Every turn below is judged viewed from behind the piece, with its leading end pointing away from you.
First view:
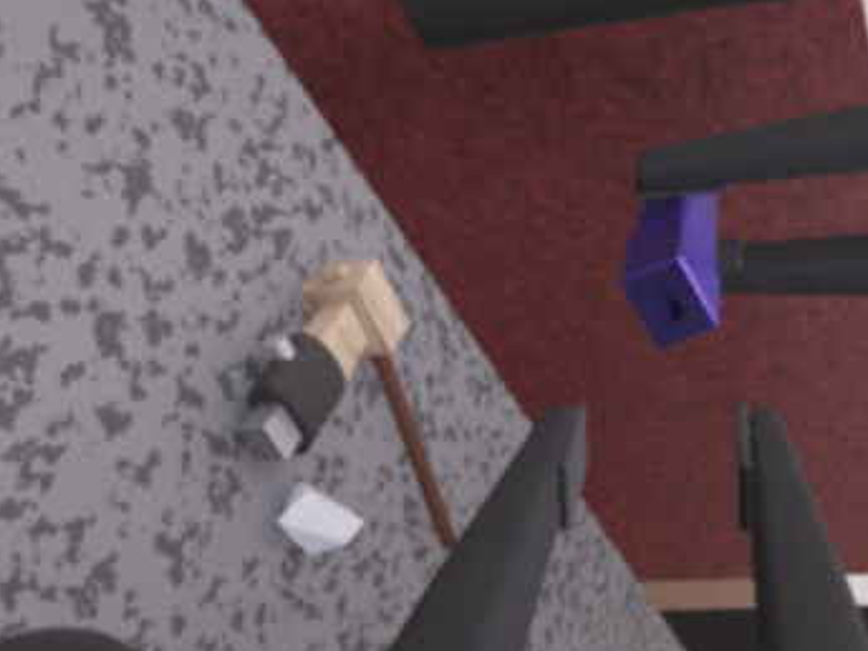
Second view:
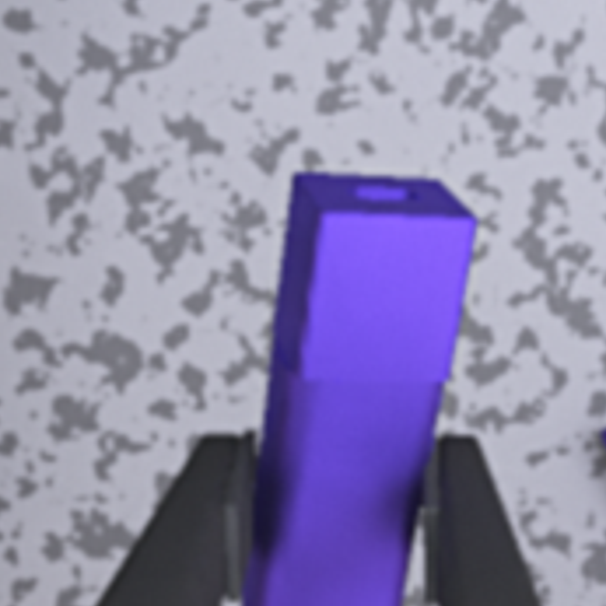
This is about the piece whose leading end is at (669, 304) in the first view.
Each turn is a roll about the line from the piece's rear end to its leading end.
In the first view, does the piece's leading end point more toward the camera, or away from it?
toward
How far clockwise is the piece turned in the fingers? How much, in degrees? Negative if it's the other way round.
18
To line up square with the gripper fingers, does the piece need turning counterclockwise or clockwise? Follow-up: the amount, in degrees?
counterclockwise, 18°
